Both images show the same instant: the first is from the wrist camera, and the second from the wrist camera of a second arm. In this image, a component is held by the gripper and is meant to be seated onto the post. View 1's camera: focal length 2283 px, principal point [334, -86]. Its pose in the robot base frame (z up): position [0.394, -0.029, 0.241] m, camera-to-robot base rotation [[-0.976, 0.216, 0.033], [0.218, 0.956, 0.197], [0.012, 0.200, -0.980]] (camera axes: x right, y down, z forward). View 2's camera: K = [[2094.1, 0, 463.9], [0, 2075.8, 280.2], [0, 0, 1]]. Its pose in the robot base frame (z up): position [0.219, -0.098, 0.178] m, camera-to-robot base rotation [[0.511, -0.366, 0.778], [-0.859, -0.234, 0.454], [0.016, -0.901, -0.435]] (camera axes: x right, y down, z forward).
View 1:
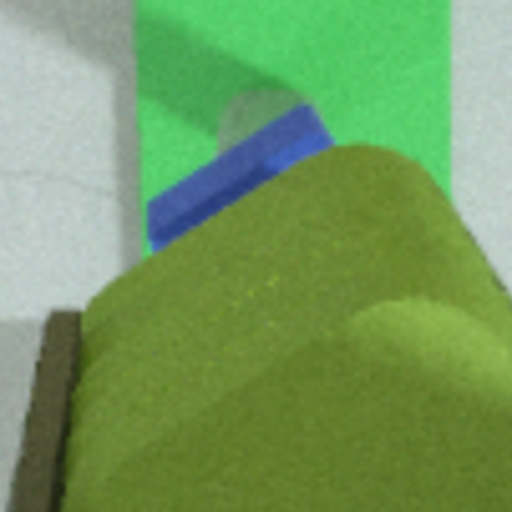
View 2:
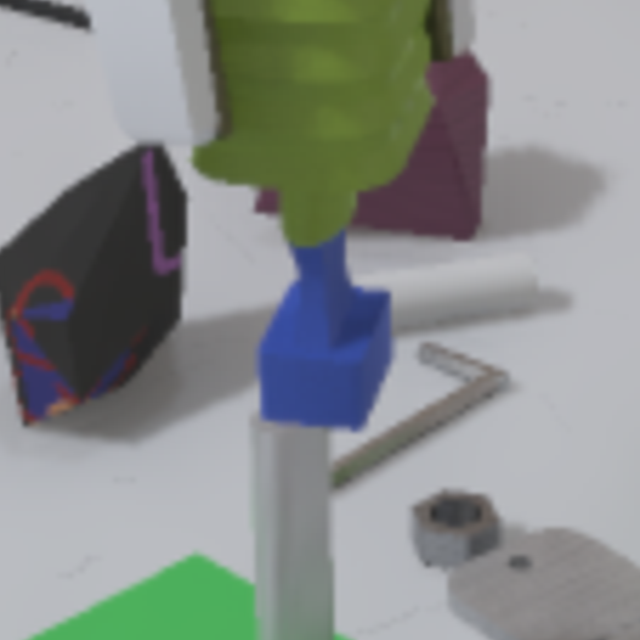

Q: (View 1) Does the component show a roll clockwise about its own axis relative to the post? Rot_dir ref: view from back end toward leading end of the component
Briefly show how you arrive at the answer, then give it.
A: Across its leading end, its midline runs from [182, 263] to [346, 158]
Matched to the post, that would run from [166, 215] to [361, 206]
So it's rolled about 31° anticlockwise
Answer: No

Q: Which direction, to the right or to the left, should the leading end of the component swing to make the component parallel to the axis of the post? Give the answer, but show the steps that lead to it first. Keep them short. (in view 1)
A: Leading end at [264, 211]
50 mm back along its center line: [317, 419]
If it were straight, that would be at [250, 454]
The difference has a component of 64.5 px to the right
At about 14.95 px/mm, that's 64.5 / 14.95 = 4.3 mm
Its back end leans asin(4.3 / 50) = 5° that way, so its leading end points to the left
Answer: Right

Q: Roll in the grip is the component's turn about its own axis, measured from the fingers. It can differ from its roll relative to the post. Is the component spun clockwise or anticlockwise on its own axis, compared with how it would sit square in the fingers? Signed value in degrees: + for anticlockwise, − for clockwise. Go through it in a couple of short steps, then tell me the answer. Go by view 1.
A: Across its leading end, its midline runs from [182, 263] to [346, 158]
Square in the fingers, that would run from [166, 215] to [361, 207]
So it's rolled about 31° anticlockwise
Answer: 31

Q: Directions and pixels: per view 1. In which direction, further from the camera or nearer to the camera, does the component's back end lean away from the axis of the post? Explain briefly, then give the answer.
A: Leading end at [264, 211]
50 mm back along its center line: [317, 419]
If it were straight, that would be at [250, 454]
The difference has a component of 35.8 px nearer to the camera
At about 13.83 px/mm, that's 35.8 / 13.83 = 2.6 mm
Its back end leans asin(2.6 / 50) = 3° that way, so its leading end points further from the camera
Answer: Nearer

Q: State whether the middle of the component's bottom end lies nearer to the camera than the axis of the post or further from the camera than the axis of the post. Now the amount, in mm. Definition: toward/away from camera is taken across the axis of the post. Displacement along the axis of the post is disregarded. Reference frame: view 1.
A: 7.6 mm nearer

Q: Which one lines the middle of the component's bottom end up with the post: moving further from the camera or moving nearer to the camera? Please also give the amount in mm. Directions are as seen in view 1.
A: 7.6 mm further

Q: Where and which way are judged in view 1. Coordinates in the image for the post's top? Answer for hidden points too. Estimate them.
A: [264, 265]

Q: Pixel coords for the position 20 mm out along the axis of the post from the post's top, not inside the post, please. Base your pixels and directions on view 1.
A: [259, 349]

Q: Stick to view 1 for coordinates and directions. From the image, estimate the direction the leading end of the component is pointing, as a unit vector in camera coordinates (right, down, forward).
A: [-0.10, -0.15, 0.98]

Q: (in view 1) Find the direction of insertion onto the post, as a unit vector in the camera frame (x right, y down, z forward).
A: [-0.01, -0.20, 0.98]

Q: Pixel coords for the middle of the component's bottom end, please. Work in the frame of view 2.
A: [328, 389]

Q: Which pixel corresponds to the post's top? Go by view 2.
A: [290, 414]

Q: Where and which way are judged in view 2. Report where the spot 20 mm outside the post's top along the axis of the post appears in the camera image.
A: [287, 277]

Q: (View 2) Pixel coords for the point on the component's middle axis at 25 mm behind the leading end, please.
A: [319, 220]

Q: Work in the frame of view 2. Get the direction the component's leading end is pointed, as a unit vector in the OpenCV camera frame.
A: [0.01, 0.85, 0.52]

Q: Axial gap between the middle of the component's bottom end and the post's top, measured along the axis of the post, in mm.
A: 6.7 mm

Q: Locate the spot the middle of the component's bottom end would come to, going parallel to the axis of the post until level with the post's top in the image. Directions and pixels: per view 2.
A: [329, 435]

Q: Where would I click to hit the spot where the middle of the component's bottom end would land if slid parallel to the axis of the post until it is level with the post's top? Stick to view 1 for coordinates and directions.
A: [265, 187]
